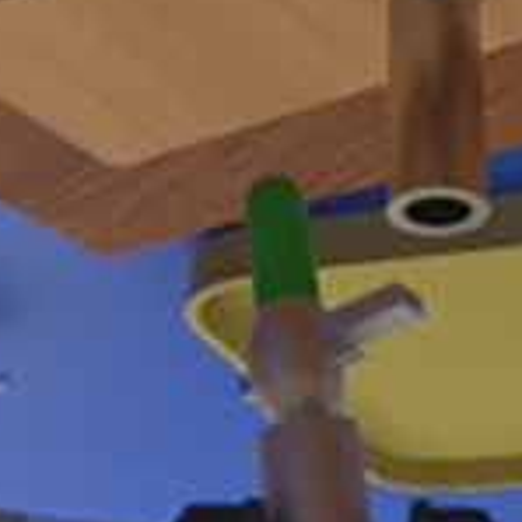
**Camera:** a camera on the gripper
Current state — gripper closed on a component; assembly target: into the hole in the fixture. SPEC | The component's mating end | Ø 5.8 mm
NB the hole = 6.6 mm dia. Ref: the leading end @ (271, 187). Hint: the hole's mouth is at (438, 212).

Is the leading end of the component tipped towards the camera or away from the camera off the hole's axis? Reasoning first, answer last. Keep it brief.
If it were straight, the component would be seen about 63° from end-on
It's seen about 58° from end-on
Its rear end leans 63 - 58 = 5° towards the camera, so its leading end points away from the camera
So: Away
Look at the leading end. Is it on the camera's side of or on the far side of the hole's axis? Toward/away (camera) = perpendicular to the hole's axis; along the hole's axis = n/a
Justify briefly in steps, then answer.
Leading end at (271, 187), hole at (438, 212)
Gap along the axis ≈ 0.6 mm
Pushed straight in, it lands at (272, 181)
Its miss has a component of 27.4 px towards the camera
Scale that way ≈ 4.75 px/mm
Offset = 27.4 / 4.75 = 5.8 mm
So: Camera's side
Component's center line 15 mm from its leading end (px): (292, 334)
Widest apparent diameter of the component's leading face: 46 px
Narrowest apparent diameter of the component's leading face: 24 px
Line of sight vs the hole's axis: 64°
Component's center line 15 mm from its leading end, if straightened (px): (260, 341)
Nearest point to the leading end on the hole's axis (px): (438, 217)
